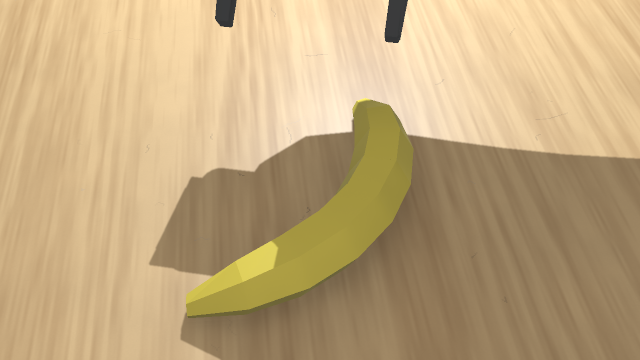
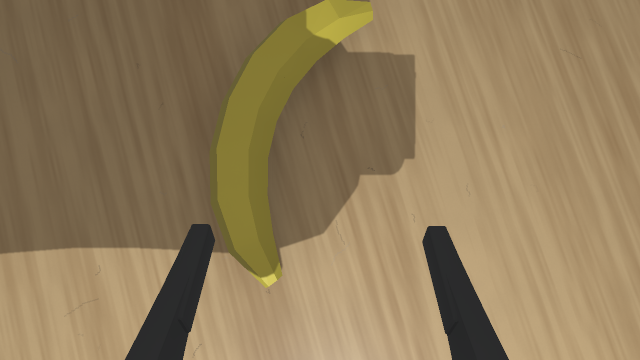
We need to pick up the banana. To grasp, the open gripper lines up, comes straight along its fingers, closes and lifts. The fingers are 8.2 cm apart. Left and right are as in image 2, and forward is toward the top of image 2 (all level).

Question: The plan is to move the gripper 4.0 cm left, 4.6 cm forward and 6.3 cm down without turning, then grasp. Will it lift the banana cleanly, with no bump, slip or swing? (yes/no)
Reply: yes

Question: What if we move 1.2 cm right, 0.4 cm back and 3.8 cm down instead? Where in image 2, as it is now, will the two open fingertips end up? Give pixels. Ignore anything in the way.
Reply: (260, 237) and (425, 238)

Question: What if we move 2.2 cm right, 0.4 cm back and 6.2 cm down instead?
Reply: (285, 234) and (430, 235)

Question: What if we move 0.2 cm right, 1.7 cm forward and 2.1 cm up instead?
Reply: (200, 182) and (447, 184)

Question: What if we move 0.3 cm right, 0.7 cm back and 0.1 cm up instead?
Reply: (220, 249) and (433, 251)
